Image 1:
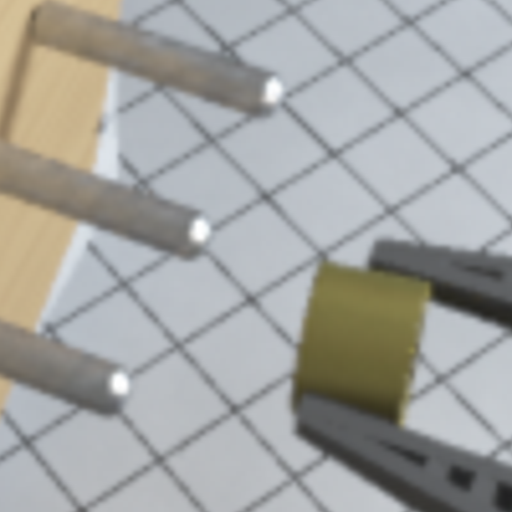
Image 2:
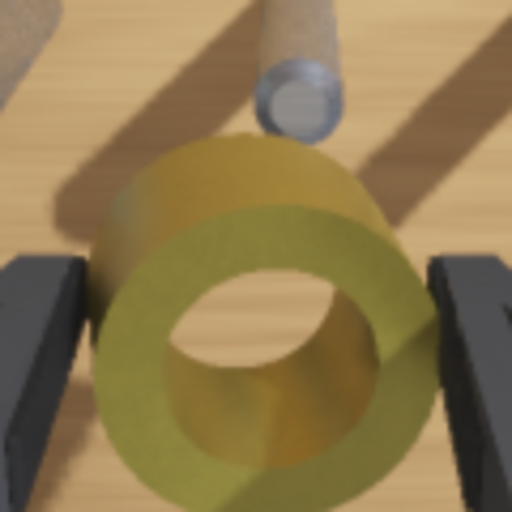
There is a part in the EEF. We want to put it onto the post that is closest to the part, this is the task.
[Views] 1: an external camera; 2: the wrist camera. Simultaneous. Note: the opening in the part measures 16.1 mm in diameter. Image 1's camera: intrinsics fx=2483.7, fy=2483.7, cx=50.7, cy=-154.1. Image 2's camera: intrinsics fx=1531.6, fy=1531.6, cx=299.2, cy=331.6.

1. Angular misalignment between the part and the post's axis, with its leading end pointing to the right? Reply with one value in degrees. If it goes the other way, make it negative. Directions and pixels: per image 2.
-9

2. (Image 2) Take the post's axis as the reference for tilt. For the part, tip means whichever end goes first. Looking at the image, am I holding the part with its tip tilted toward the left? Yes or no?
Yes

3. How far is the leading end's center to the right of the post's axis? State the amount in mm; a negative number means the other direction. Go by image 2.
-4.2

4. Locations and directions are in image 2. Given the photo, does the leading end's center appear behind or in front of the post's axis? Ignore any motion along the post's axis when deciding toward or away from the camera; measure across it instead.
behind

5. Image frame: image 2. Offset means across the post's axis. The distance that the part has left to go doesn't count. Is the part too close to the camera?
No.
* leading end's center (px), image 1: x=306, y=335
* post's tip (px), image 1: x=207, y=240
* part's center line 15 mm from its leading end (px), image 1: x=395, y=356
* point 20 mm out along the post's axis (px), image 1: x=319, y=280
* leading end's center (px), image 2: x=241, y=281
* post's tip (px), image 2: x=298, y=108
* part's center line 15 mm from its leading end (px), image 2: x=265, y=354
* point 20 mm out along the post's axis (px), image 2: x=298, y=173
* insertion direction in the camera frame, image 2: [0.00, -0.40, 0.92]
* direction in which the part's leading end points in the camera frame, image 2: [-0.15, -0.40, 0.90]
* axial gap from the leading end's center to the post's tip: 20.0 mm
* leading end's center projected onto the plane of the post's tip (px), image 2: x=248, y=204
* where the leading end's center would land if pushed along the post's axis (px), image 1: x=195, y=295

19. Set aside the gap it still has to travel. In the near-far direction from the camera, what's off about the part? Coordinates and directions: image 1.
It's too far from the camera.

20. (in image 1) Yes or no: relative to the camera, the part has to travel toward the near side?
Yes
